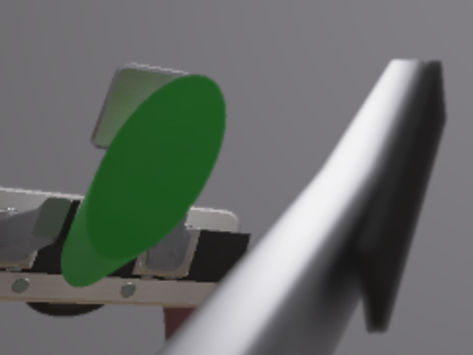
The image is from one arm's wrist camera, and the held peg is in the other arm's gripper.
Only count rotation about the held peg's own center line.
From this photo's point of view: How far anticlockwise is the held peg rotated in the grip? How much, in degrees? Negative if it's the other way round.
-9
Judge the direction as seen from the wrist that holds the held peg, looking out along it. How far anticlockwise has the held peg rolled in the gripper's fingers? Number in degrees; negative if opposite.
9
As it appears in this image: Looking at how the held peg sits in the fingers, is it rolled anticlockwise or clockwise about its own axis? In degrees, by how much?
clockwise, 9°
